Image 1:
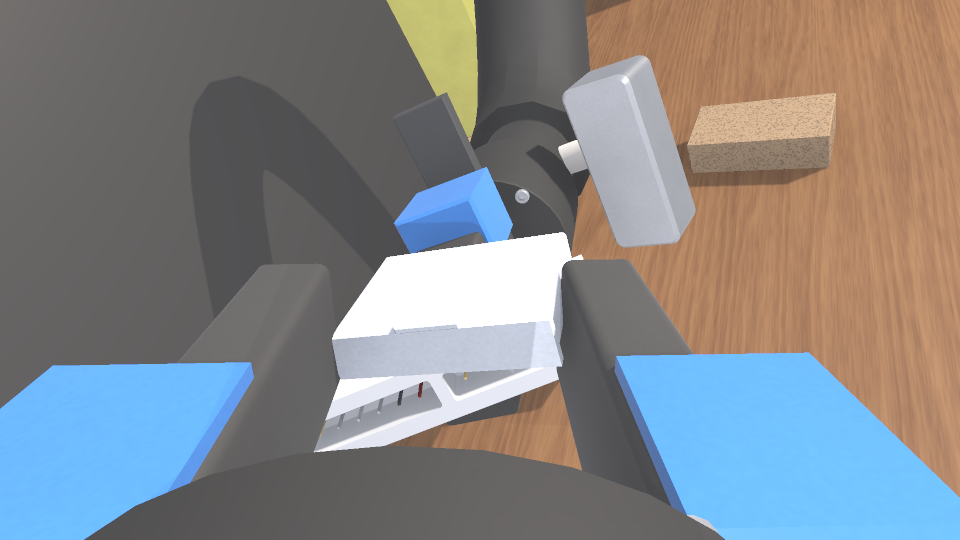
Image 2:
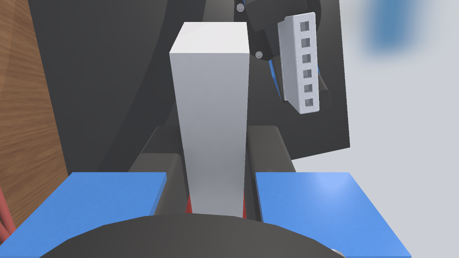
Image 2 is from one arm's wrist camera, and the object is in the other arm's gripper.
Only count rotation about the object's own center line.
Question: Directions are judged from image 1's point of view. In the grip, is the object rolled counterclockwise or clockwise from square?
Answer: Counterclockwise

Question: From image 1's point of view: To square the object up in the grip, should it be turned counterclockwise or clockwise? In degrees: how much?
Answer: 16° clockwise

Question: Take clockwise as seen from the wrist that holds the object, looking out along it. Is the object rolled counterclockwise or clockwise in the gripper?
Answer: Counterclockwise

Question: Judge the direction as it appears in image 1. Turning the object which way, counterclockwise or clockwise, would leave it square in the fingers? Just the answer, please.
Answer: Clockwise
